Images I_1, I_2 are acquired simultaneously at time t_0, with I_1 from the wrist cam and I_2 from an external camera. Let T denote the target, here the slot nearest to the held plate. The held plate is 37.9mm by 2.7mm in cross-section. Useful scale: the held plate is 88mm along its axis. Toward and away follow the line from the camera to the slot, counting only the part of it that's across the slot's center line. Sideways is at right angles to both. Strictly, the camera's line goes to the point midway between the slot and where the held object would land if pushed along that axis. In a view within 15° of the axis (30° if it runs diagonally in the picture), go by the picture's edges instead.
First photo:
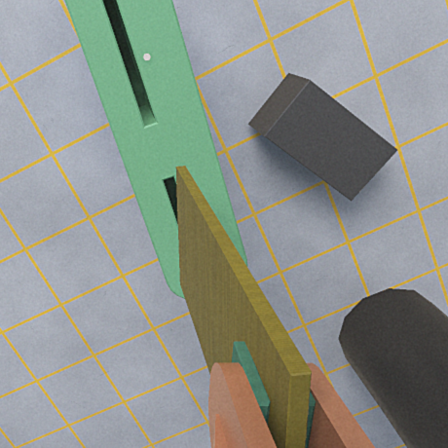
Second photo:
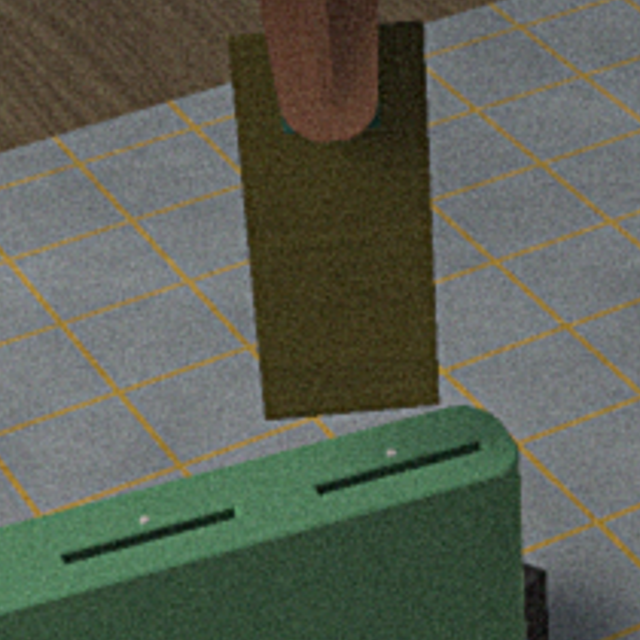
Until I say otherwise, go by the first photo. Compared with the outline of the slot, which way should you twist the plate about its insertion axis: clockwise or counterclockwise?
Twist it counterclockwise.
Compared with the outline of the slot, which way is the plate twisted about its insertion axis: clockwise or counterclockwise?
It's twisted clockwise.
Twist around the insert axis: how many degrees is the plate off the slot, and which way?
15.0°, clockwise
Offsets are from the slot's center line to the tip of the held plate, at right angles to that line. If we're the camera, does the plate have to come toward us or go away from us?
away from us
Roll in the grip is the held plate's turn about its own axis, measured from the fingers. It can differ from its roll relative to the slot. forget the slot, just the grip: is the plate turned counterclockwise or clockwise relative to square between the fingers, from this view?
counterclockwise
